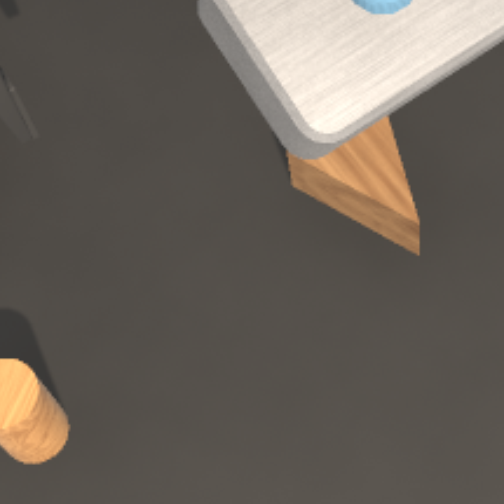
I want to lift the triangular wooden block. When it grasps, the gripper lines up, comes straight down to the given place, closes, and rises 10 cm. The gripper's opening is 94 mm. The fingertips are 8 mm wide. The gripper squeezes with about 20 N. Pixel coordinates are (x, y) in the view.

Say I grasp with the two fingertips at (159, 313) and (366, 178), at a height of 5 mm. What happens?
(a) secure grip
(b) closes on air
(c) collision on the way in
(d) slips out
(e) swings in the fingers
c
